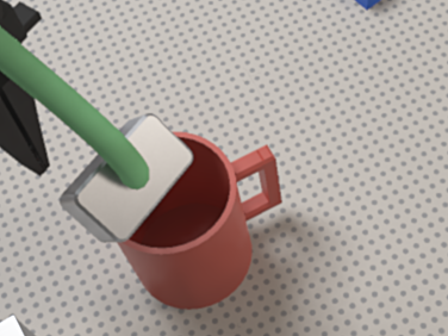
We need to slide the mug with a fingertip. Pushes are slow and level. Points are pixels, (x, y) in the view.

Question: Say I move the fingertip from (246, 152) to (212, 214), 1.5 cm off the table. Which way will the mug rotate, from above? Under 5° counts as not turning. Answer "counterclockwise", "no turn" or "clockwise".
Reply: no turn
